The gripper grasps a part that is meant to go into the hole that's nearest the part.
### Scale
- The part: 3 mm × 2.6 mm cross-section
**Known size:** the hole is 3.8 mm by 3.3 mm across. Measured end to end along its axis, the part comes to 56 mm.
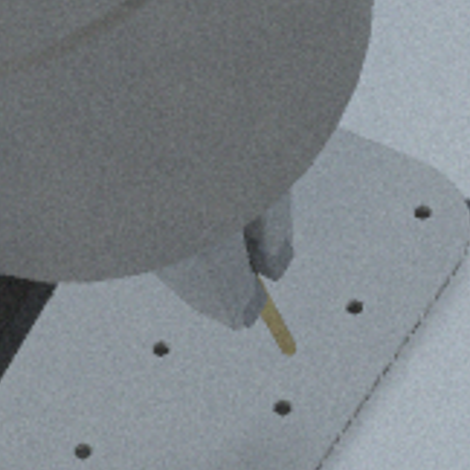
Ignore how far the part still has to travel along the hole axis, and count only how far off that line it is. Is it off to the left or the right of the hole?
right
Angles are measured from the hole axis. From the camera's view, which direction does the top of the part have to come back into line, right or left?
Right
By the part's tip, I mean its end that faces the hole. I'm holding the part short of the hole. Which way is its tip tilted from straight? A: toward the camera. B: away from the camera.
B
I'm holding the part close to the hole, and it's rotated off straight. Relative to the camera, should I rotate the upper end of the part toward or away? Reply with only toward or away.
away
